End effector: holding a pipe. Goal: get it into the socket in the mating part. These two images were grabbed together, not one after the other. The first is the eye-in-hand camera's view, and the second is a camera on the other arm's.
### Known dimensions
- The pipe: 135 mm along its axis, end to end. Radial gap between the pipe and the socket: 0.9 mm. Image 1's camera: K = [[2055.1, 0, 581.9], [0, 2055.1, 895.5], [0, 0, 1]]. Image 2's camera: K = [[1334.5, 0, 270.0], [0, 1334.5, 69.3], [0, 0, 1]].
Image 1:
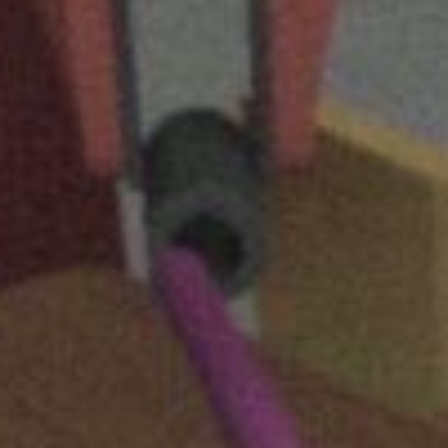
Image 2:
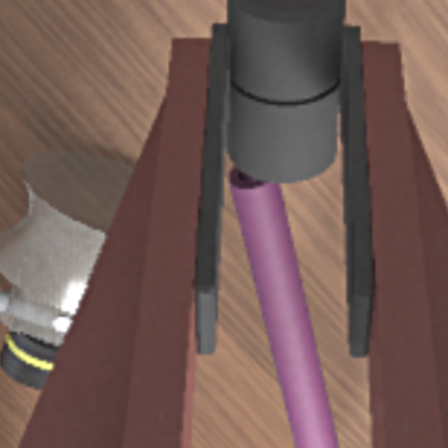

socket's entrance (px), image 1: [207, 248]
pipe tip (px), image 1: [176, 275]
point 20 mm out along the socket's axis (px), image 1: [214, 332]
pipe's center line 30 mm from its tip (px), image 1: [242, 401]
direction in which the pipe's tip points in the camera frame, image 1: [-0.36, -0.63, 0.69]
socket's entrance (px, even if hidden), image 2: [281, 150]
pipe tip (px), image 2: [252, 173]
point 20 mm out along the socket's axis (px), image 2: [278, 269]
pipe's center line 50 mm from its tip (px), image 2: [315, 438]
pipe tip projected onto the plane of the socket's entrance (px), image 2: [252, 145]
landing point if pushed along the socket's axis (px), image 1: [175, 257]
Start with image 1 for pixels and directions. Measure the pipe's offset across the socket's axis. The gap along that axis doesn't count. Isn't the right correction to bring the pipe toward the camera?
Yes
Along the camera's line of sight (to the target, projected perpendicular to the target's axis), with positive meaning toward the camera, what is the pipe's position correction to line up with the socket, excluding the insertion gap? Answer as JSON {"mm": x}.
{"mm": 1}
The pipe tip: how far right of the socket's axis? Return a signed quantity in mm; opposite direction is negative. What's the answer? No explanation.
-4
